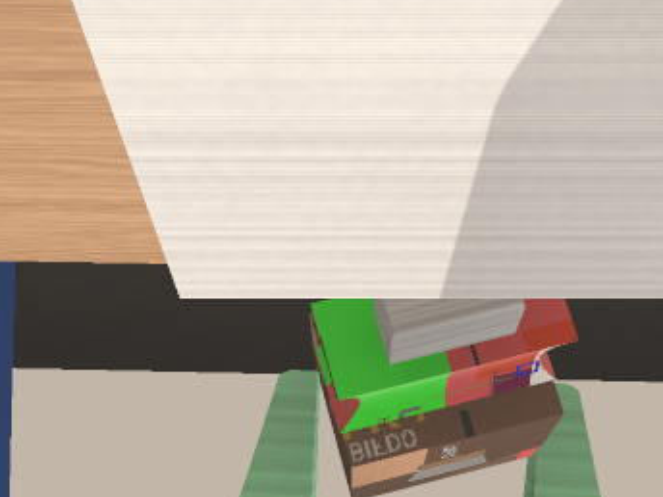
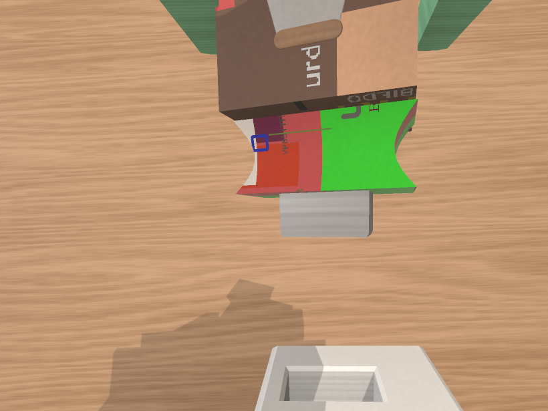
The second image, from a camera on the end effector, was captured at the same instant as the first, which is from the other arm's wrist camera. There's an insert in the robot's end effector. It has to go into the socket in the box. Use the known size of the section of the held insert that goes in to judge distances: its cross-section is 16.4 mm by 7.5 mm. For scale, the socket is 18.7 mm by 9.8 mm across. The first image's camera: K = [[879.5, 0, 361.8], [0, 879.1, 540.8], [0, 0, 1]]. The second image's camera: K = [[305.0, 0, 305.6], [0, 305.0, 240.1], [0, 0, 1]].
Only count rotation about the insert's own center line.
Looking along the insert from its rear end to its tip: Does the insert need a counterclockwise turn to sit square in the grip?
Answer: yes
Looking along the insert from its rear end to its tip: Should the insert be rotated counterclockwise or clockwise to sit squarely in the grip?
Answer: counterclockwise
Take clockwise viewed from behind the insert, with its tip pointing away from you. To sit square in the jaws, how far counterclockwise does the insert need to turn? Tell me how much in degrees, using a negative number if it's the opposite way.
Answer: 18
